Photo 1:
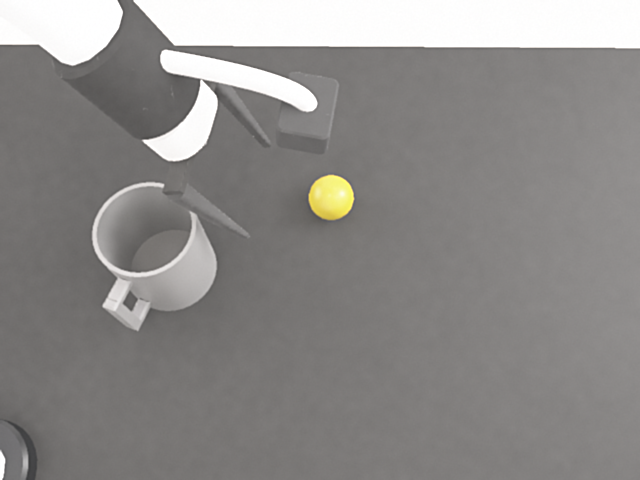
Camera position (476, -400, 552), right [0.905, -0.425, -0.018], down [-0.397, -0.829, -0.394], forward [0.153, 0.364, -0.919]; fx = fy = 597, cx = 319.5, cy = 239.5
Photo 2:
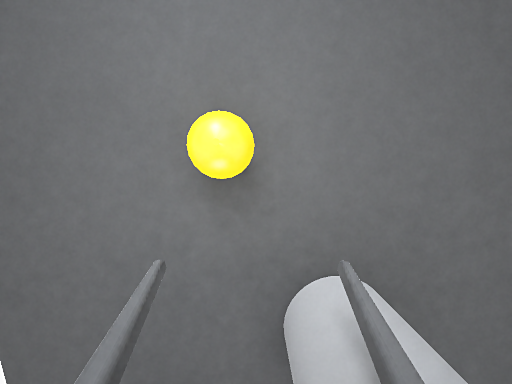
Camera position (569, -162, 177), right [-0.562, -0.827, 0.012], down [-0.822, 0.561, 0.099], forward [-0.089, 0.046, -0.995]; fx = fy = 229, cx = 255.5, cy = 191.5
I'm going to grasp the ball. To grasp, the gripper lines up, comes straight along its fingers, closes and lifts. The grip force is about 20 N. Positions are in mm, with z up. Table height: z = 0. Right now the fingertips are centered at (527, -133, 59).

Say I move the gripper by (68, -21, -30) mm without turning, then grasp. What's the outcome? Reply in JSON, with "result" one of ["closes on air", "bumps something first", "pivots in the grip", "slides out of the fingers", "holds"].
{"result": "holds"}

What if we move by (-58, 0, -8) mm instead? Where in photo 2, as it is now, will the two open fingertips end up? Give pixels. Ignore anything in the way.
(229, 336) and (384, 336)

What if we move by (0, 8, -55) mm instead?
(184, 240) and (304, 241)

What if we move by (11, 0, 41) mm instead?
(103, 286) and (363, 288)

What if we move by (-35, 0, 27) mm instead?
(190, 354) and (403, 354)

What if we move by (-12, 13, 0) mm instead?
(159, 295) and (329, 296)

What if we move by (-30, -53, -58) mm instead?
(270, 227) and (388, 228)

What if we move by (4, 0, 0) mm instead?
(161, 258) and (334, 259)
